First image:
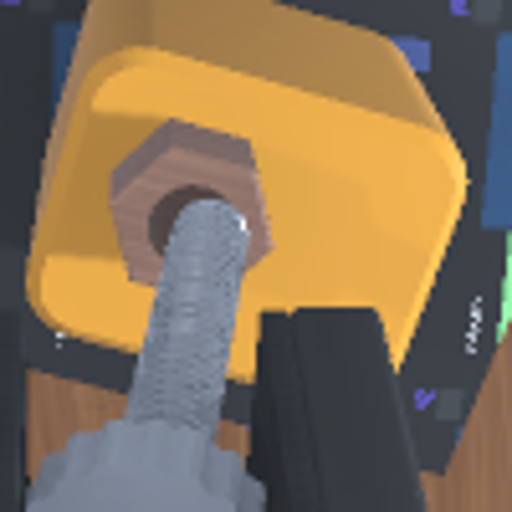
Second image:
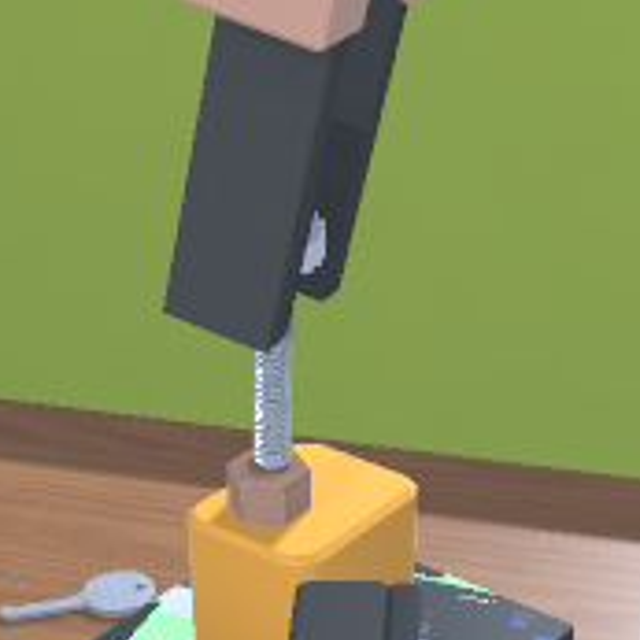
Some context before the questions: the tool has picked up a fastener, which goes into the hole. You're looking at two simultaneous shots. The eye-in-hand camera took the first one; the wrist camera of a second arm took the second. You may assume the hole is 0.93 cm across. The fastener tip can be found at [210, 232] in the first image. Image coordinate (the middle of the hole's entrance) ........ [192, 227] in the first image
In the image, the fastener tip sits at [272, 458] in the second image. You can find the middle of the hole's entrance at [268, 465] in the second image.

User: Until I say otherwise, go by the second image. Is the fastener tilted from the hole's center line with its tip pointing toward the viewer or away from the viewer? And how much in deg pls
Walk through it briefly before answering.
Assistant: If it were straight, the fastener would be seen about 61° from end-on
It's seen about 52° from end-on
Its rear end leans 61 - 52 = 9° toward the viewer, so its tip points away from the viewer
Answer: away, 9 degrees
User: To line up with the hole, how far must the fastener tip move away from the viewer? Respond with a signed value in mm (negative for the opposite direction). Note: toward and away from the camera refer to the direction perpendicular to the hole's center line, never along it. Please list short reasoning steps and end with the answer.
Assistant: The second image: tip at [272, 458], hole at [268, 465]
The first image: tip at [210, 232], hole at [192, 227]
Let g be the gap along the axis, d the offset away from the second image's camera, and s the offset to the right in the second image
s ≈ 1.0 mm
In the second image it looks 1.4 mm out along the axis: 0.87 g + 0.49 d = 1.4
In the first image it looks 1.9 mm across the axis (right is positive): 0.95 d + 0.31 s = 1.9
Solving: g = 0.7 mm, d = 1.7 mm
Answer: -1.7
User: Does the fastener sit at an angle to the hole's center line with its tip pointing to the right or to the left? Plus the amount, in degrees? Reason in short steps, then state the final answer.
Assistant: Tip at [272, 458]
20 mm back along its center line: [273, 380]
If it were straight, that would be at [270, 373]
The difference has a component of 2.6 px to the right
At about 4.94 px/mm, that's 2.6 / 4.94 = 0.5 mm
Its rear end leans asin(0.5 / 20) = 1° that way, so its tip points to the left
Answer: left, 1 degree
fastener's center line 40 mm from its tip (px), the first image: [164, 450]
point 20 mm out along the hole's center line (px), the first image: [199, 307]
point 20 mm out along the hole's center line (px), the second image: [266, 379]
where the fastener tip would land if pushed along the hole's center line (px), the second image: [272, 461]
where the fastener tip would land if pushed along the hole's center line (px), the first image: [210, 229]
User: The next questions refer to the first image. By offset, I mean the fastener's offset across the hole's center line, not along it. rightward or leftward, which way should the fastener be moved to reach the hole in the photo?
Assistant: leftward
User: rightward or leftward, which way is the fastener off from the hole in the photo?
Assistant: rightward
